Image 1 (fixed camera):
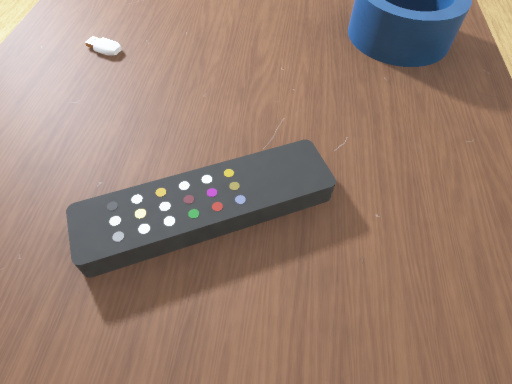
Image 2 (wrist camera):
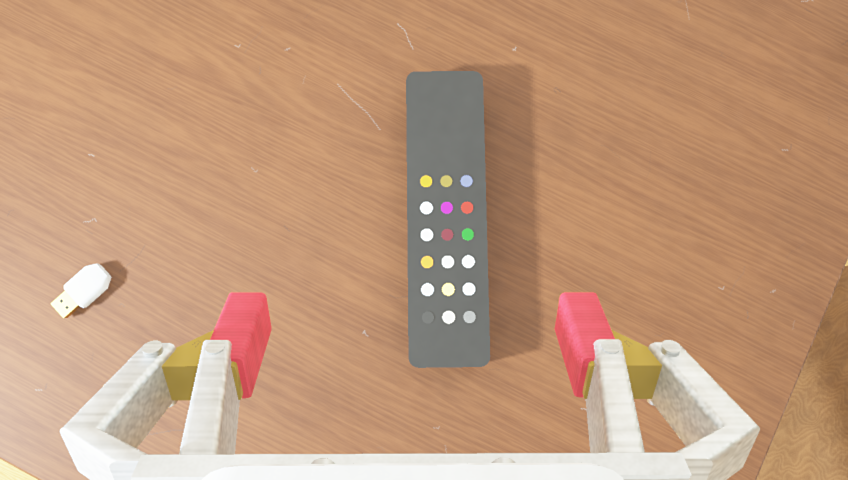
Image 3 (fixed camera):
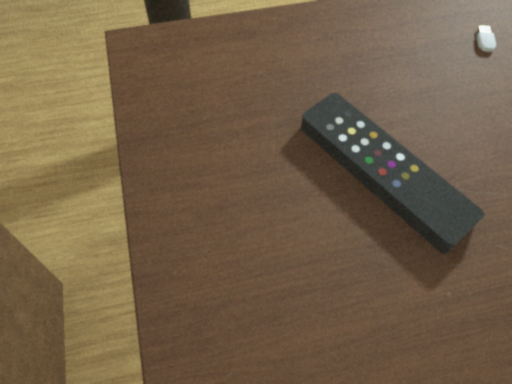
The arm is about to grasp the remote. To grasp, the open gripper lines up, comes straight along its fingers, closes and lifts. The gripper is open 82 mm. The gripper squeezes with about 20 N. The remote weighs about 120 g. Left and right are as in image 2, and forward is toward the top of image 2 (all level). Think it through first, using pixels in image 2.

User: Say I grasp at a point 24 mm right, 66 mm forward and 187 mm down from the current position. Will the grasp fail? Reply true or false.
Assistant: Open fingertips: (385, 206) and (520, 206)
Their height above the table: 8 mm
Way in: clear.
The fingers overlap it by 19 mm from their tips.
Width at the pads: 46 mm
Once gripped, the pads press on it head-on.
Weight: about 120 g
Center of mass: (446, 217)
The pads can hold that.
Answer: false
